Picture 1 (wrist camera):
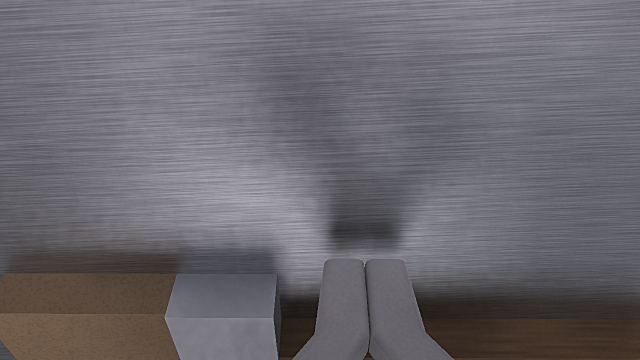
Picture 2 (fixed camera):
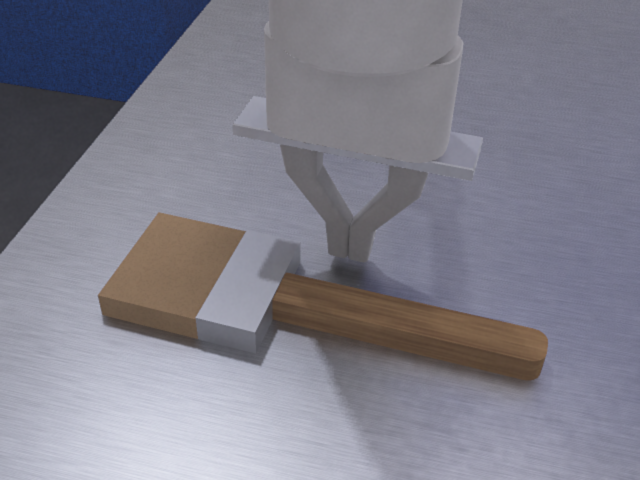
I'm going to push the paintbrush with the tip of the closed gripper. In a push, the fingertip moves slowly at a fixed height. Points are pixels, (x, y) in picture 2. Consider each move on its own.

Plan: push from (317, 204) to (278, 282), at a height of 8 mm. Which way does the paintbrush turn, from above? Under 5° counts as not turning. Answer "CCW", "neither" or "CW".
neither

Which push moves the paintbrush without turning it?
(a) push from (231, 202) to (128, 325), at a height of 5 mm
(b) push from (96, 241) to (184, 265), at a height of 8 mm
(b)

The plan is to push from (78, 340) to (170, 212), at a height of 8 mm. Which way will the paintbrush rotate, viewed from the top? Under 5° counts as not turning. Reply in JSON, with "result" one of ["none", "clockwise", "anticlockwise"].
{"result": "clockwise"}

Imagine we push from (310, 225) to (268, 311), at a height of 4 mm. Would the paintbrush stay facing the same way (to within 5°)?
Yes.

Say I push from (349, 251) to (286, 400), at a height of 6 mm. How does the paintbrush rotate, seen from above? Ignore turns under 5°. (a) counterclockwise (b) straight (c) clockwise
c
